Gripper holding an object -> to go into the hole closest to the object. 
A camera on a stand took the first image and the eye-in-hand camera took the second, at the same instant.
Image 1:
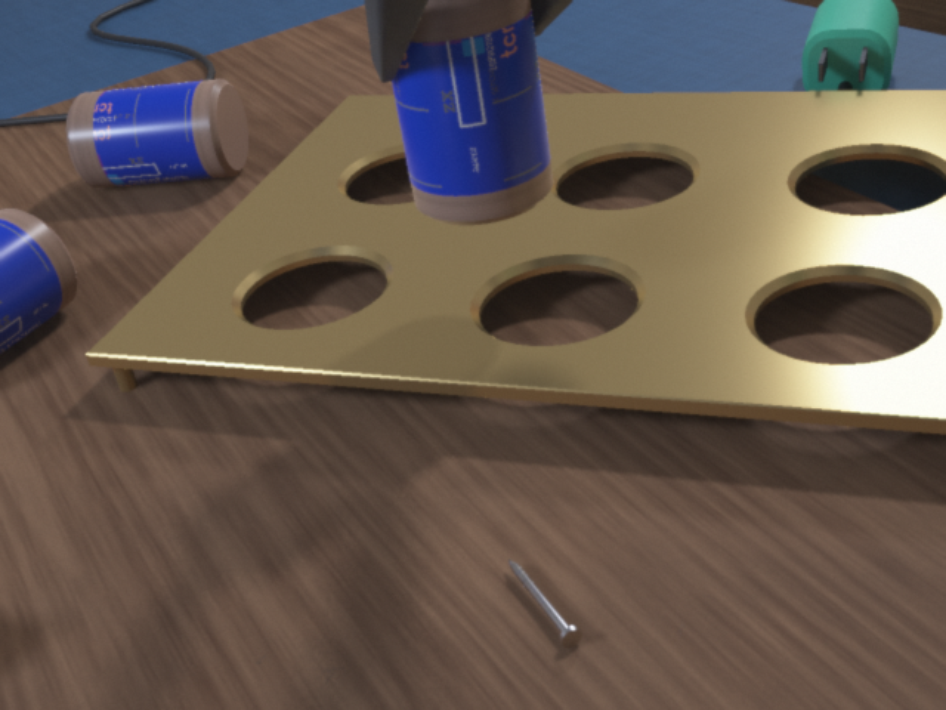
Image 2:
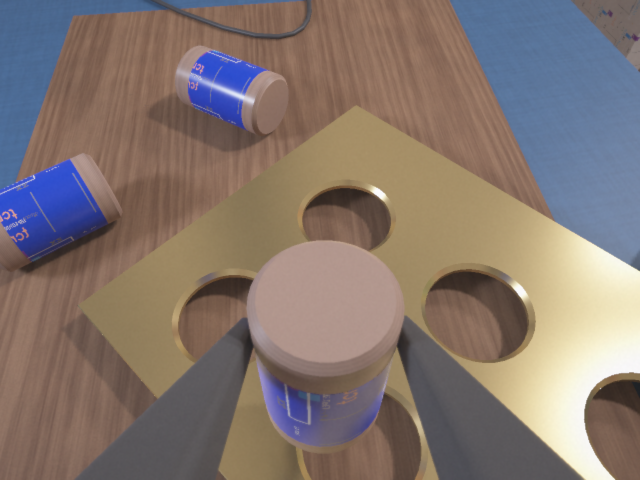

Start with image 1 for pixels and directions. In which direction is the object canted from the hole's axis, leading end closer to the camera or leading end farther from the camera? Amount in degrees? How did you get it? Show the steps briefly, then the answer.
If it were straight, the object would be seen about 64° from end-on
It's seen about 67° from end-on
Its tail end leans 67 - 64 = 3° farther from the camera, so its leading end points closer to the camera
Final answer: 3 degrees closer

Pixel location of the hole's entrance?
(557, 297)

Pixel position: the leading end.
(484, 198)

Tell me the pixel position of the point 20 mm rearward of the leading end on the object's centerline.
(472, 121)

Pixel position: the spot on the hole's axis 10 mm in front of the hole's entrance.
(552, 263)

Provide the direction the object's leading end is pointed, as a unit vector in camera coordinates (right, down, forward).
[0.15, 0.86, 0.50]

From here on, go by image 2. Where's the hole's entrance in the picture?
(361, 442)

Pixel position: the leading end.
(322, 396)

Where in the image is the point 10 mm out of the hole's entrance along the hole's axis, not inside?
(363, 434)

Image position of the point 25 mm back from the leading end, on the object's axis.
(323, 360)

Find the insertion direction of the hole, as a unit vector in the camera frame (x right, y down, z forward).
[0.01, 0.59, 0.81]

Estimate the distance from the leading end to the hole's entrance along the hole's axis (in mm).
30.7

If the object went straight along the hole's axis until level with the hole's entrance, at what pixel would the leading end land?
(323, 425)

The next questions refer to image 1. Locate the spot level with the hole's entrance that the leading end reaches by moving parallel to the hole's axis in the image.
(502, 305)
